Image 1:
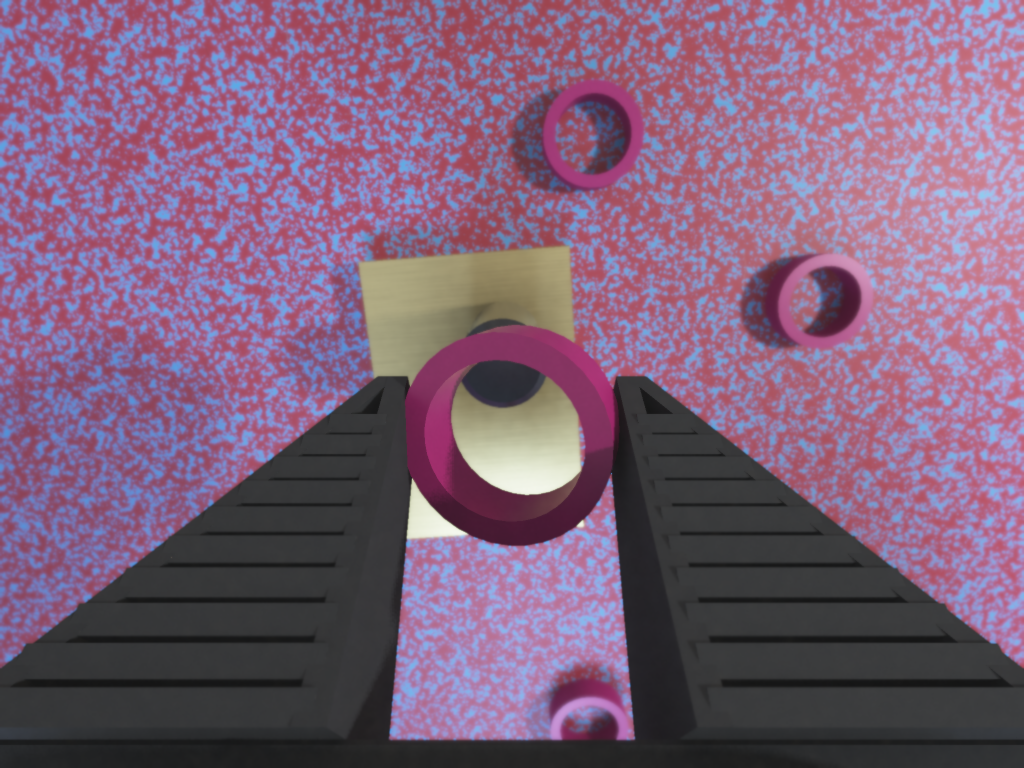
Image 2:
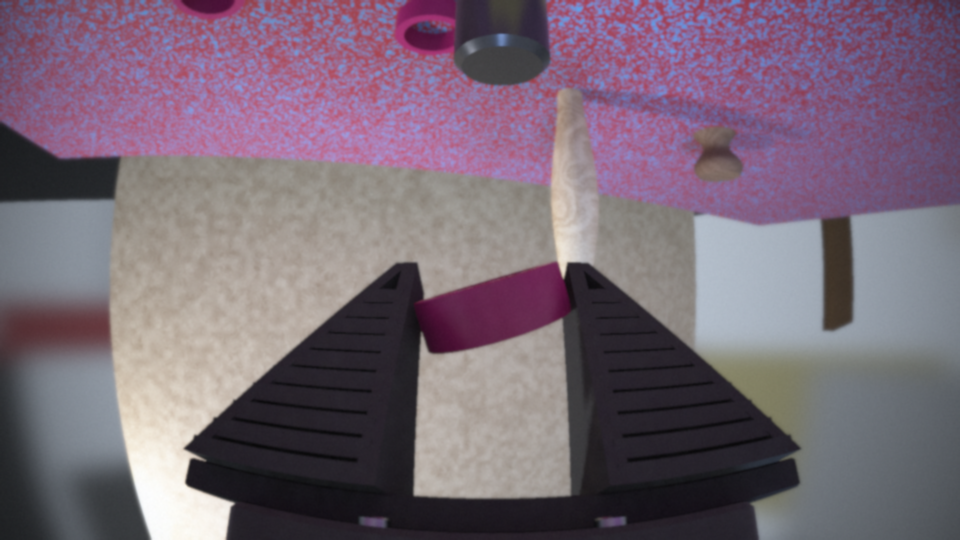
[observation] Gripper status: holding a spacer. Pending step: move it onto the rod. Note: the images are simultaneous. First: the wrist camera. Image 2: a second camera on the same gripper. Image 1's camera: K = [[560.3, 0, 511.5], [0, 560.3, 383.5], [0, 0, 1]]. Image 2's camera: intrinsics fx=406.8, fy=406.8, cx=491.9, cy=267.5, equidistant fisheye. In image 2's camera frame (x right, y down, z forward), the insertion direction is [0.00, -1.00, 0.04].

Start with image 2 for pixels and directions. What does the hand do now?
Swing the spacer's back end 16° left, pivoting on its leading end. Move the spacer 4 mm right. Then guide it straight on.
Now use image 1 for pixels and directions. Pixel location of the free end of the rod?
(502, 365)
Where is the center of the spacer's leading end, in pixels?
(520, 423)
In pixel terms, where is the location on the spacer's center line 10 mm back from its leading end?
(503, 441)
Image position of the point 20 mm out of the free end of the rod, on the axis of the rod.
(501, 383)
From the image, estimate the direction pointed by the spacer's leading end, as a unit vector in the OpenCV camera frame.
[0.28, -0.20, 0.94]
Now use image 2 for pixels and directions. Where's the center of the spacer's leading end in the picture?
(485, 281)
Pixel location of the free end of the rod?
(502, 67)
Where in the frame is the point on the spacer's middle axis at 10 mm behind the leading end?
(498, 325)
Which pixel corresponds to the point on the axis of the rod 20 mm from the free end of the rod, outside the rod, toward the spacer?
(502, 142)
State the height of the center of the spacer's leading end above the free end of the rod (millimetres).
52 mm
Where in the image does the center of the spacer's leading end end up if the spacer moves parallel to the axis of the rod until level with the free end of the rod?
(486, 68)
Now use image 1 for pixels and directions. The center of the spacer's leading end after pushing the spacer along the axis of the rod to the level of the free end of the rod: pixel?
(517, 363)
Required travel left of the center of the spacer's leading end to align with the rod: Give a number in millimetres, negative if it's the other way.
4
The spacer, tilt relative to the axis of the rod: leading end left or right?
Right
